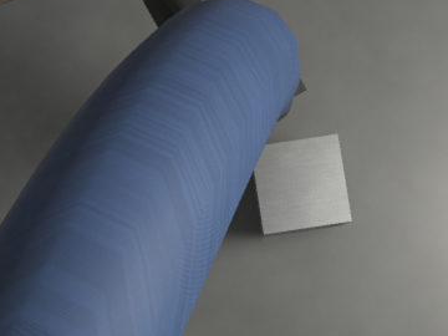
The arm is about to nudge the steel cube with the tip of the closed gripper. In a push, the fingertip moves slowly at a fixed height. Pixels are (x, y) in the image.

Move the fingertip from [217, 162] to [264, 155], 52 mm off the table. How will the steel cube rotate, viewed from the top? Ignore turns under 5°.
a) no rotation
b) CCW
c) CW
c
